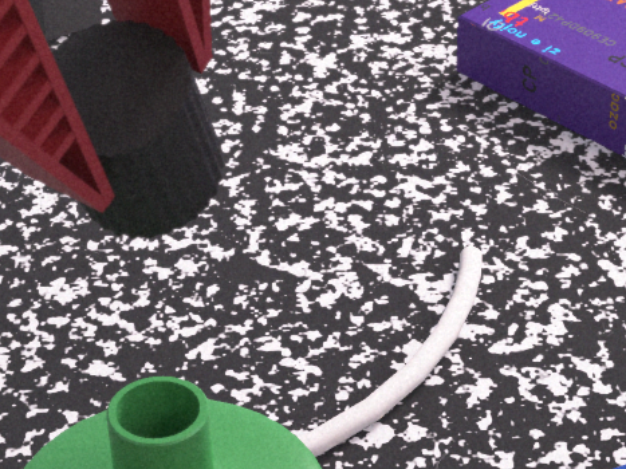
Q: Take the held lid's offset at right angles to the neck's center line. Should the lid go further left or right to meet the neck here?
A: left
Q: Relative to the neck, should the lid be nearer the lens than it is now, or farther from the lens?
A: Nearer
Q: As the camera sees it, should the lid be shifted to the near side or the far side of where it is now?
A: the near side
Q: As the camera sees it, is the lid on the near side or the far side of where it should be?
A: the far side
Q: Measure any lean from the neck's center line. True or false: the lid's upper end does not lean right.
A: true
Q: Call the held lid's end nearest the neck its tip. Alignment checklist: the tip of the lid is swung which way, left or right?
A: right
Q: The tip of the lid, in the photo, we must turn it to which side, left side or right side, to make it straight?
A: left
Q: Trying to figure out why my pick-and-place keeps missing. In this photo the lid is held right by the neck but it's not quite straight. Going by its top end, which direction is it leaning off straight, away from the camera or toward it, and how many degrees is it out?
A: Toward the camera, 22.9°
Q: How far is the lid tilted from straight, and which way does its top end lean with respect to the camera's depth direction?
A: 22.9 degrees, top end toward the camera
